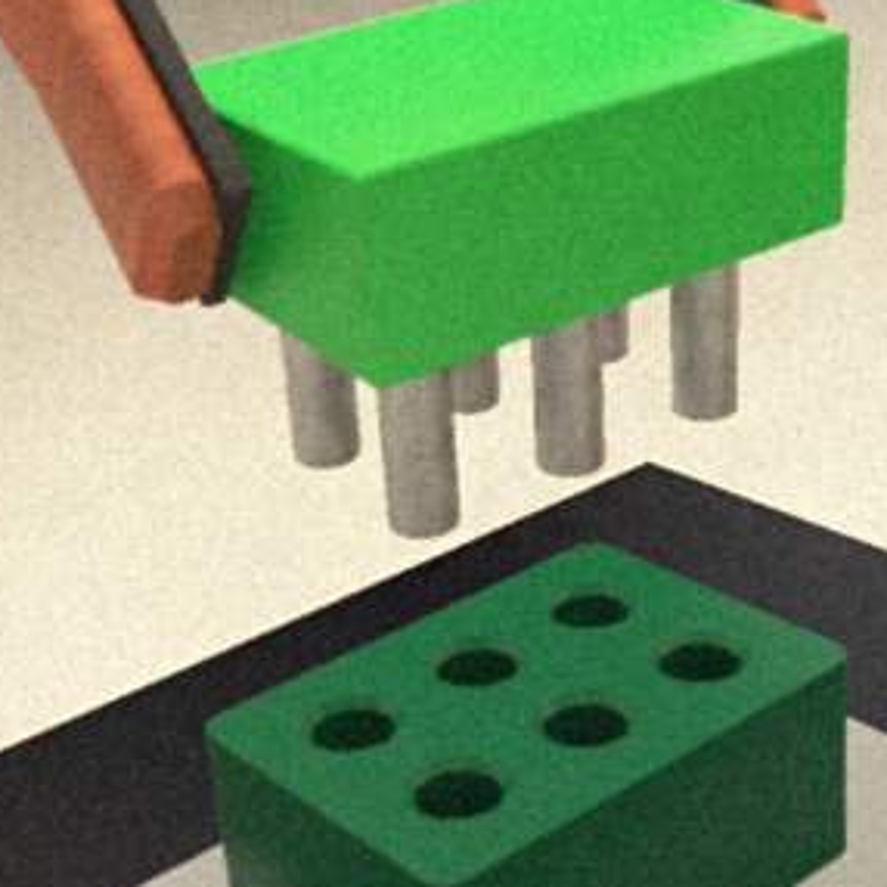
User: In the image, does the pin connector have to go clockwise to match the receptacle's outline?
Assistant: No.
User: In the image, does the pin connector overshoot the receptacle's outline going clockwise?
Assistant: Yes.
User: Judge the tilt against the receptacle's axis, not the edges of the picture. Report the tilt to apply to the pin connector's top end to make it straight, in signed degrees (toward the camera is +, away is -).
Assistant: -5°
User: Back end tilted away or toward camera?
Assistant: toward
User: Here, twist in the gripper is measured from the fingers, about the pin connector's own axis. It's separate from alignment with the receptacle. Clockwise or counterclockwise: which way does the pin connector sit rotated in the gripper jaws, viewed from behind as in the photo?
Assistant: Counterclockwise
